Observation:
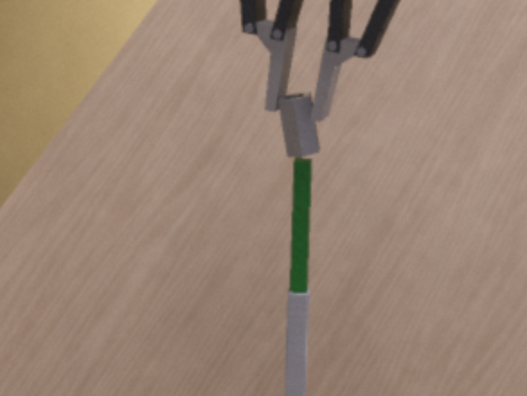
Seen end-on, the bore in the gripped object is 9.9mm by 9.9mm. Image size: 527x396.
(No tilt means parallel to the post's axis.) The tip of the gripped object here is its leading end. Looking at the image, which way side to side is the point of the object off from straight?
Right
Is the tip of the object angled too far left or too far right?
Too far right
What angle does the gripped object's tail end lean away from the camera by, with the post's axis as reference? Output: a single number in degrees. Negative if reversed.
0.2
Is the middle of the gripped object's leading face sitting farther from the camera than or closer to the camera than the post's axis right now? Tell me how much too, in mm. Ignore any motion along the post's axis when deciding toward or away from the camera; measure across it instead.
Hard to tell from this view: probably between 13 mm closer and 4 mm farther. A closer look or another angle would help.
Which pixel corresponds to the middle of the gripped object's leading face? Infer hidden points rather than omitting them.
(303, 153)
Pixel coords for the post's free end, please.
(302, 160)
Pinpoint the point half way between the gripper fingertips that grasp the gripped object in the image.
(297, 112)
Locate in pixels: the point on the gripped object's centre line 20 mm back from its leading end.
(297, 116)
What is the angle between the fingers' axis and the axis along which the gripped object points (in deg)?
19.2
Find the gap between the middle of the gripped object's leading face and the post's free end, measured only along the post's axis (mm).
4
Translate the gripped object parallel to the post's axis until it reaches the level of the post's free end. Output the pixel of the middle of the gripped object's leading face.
(303, 160)
